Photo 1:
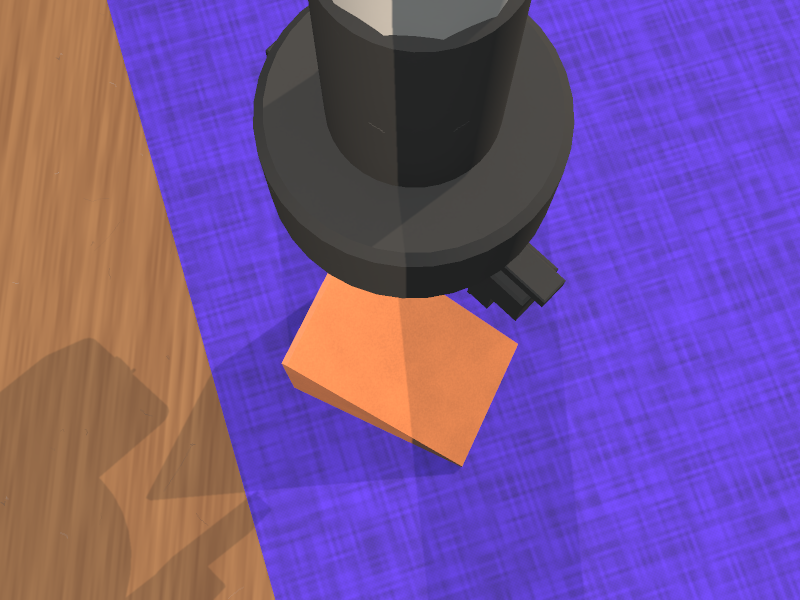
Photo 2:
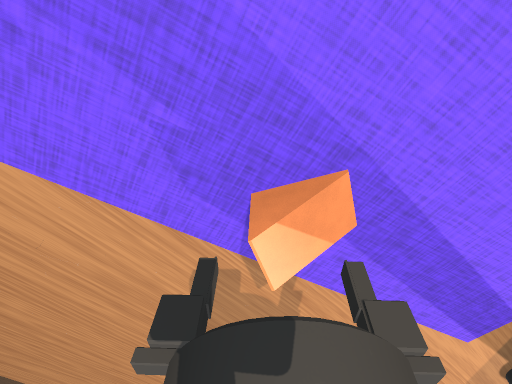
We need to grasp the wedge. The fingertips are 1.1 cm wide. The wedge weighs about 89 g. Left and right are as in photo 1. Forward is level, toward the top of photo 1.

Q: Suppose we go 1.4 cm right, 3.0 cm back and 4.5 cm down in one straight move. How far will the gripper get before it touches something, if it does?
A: About 3.6 cm
